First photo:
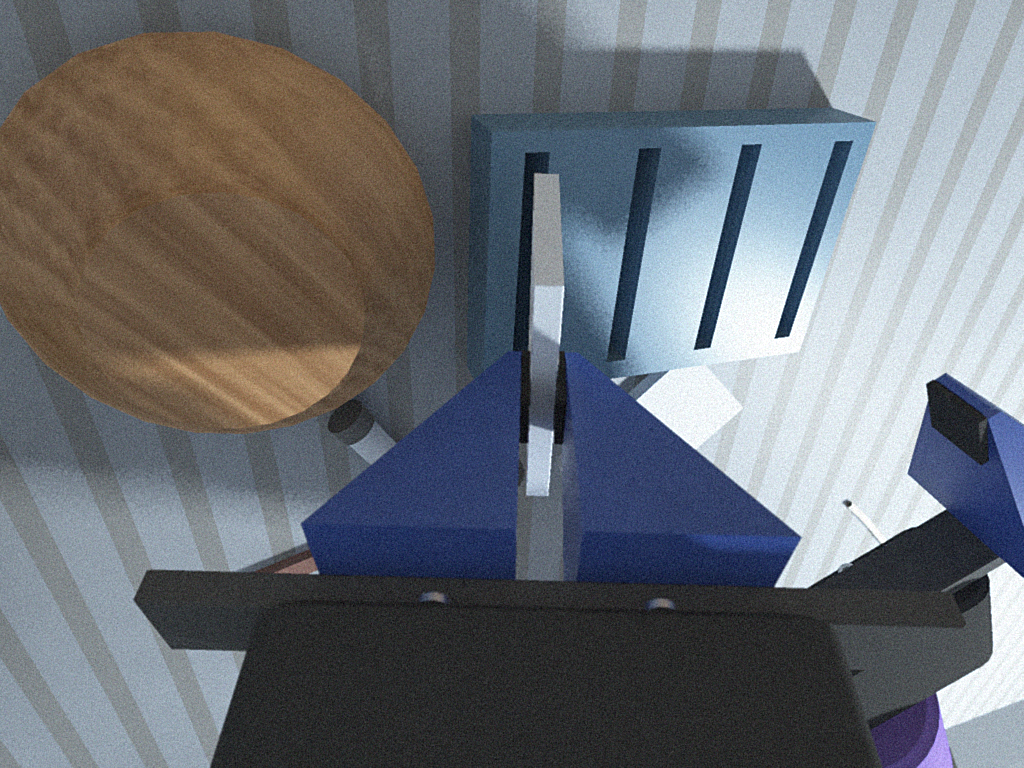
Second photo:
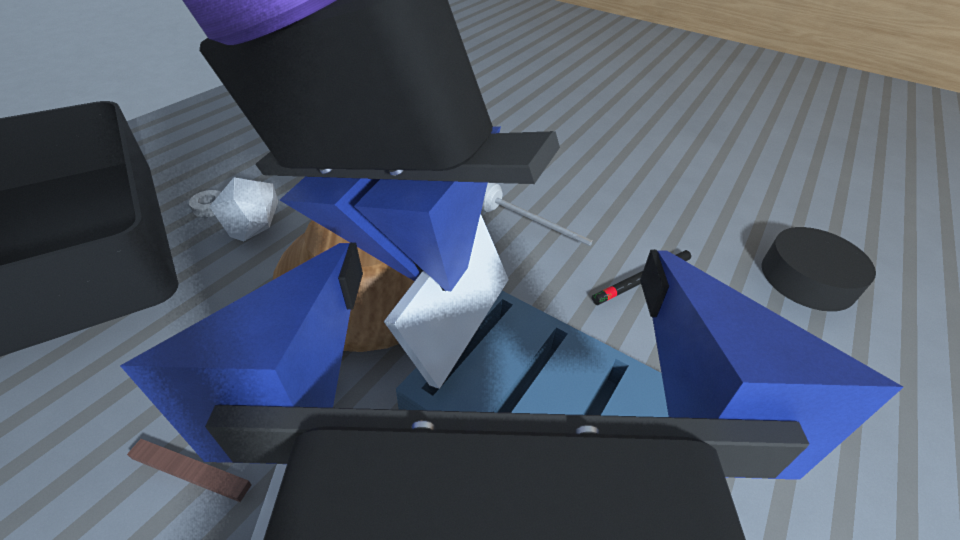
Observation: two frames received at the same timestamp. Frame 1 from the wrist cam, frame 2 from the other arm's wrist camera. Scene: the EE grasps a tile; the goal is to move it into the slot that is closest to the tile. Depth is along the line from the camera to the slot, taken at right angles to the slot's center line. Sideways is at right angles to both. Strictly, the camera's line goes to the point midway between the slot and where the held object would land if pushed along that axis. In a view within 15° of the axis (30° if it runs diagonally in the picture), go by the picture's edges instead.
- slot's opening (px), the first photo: (528, 274)
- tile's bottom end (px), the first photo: (541, 288)
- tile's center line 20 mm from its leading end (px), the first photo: (541, 337)
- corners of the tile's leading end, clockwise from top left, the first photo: (534, 173), (558, 173), (546, 377), (527, 376)
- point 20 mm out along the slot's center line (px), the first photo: (555, 307)
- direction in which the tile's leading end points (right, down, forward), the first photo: [0.03, -0.70, 0.71]
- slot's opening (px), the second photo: (470, 343)
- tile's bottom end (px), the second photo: (472, 329)
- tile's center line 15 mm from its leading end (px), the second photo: (460, 307)
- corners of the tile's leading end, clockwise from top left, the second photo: (499, 278), (508, 279), (439, 389), (429, 385)
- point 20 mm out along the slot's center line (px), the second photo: (472, 315)
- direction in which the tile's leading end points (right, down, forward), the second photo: [0.33, 0.70, 0.63]
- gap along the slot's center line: 9.8 mm
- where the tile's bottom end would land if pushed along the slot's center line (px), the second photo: (471, 342)
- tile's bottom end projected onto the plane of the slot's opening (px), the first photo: (528, 272)

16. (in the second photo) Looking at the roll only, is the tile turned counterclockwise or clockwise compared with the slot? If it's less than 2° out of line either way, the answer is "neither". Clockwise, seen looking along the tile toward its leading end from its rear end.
counterclockwise

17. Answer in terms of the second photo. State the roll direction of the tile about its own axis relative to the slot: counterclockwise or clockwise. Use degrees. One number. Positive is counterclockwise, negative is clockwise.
4

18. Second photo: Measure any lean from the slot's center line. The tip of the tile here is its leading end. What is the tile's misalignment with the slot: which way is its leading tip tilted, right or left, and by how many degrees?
Right, 22 degrees

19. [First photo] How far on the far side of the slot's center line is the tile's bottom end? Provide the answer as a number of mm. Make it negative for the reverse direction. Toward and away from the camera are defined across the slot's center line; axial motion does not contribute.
-0.4
